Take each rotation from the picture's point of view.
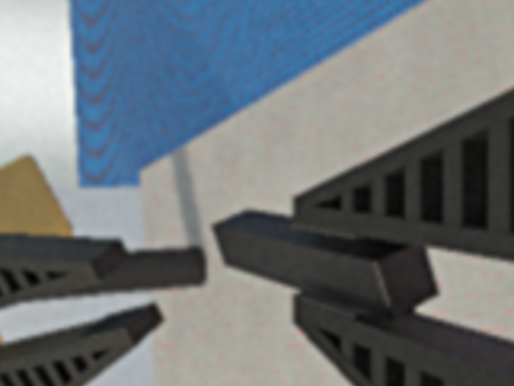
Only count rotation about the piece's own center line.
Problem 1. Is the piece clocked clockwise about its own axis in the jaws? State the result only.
no
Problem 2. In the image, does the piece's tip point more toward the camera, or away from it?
away
